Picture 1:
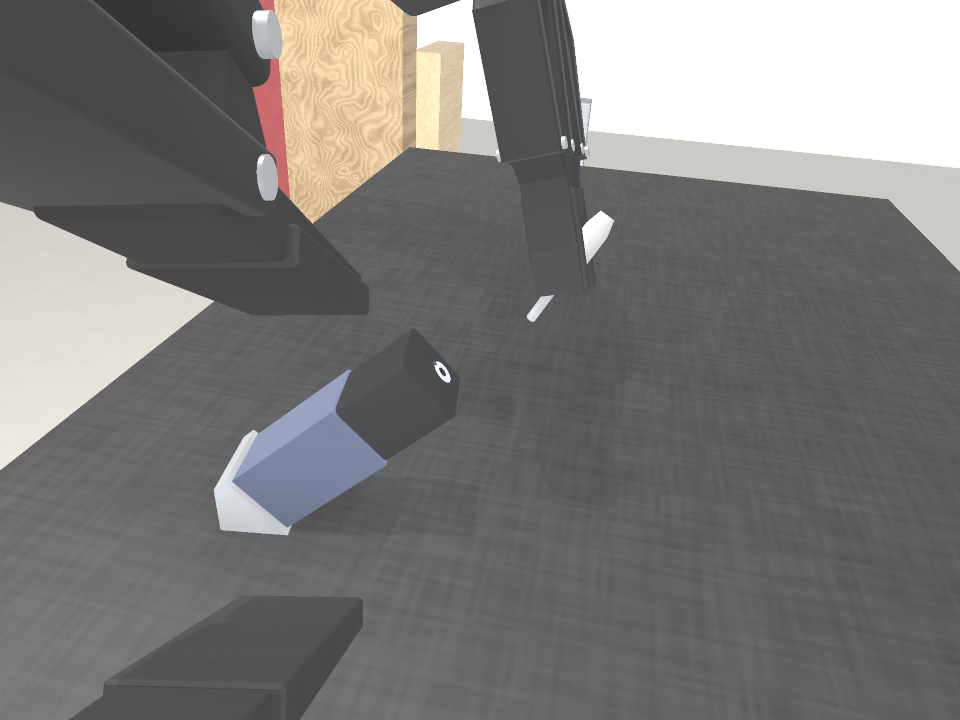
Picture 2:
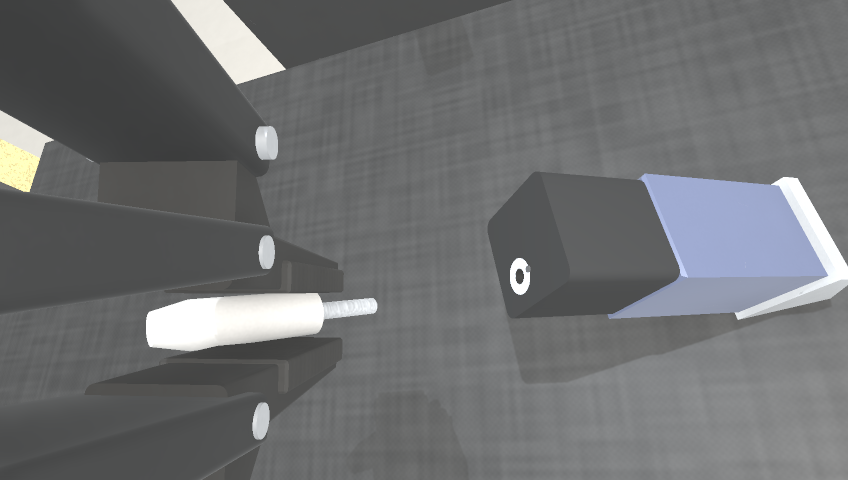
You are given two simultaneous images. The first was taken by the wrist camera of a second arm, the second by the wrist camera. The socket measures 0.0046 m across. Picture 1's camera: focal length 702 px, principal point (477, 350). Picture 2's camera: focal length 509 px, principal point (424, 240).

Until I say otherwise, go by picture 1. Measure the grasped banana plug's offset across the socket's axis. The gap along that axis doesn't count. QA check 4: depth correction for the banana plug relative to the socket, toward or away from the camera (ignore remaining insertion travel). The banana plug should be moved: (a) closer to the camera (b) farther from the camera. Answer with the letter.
a

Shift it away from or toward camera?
Toward

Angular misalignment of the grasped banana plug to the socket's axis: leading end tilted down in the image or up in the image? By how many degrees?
19° down

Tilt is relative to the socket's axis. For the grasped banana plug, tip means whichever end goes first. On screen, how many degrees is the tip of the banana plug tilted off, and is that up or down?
19°, down

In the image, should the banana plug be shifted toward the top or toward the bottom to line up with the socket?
Toward the top
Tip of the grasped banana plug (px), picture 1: (529, 319)
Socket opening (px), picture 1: (442, 371)
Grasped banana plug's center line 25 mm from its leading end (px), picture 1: (565, 271)
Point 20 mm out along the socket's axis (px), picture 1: (478, 347)
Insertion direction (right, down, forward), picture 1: [-0.78, 0.52, 0.34]
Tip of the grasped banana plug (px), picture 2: (374, 305)
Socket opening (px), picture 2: (519, 276)
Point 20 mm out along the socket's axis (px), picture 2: (457, 276)
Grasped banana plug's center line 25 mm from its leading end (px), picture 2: (285, 315)
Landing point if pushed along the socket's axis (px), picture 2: (516, 301)
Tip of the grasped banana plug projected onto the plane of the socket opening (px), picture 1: (450, 372)

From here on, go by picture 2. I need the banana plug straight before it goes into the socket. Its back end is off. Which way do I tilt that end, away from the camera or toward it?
Away from the camera.

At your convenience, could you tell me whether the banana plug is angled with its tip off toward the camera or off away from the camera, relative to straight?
Away
